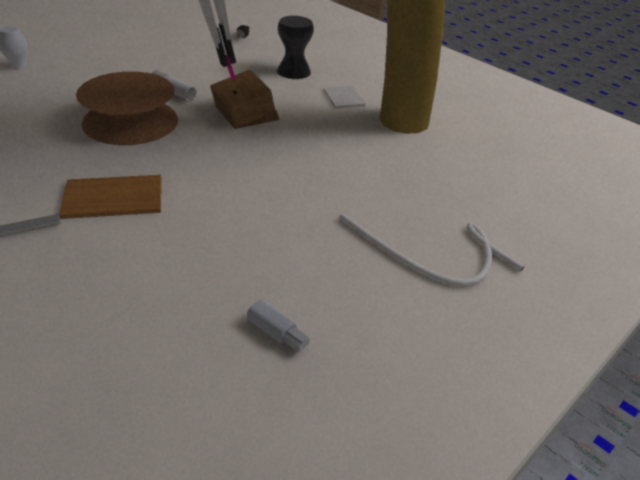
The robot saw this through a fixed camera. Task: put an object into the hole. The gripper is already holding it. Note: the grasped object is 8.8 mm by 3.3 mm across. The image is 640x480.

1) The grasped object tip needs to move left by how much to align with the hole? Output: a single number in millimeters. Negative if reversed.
3
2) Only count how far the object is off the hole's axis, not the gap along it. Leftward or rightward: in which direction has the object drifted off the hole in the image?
Rightward
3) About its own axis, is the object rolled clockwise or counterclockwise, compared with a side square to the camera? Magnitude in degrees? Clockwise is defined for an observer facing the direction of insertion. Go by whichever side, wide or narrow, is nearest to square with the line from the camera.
Unclear from this view: probably between 0° and 57° counterclockwise. A closer look or another angle would help.
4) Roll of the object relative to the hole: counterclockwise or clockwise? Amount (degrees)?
Can't tell exactly from this view: somewhere between 36° clockwise and 22° counterclockwise. I'd look again from closer, or from another side.
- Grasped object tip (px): (233, 78)
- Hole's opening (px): (234, 92)
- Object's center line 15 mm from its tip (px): (229, 65)
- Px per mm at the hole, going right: 0.9
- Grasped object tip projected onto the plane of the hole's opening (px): (237, 92)
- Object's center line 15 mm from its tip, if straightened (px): (230, 66)
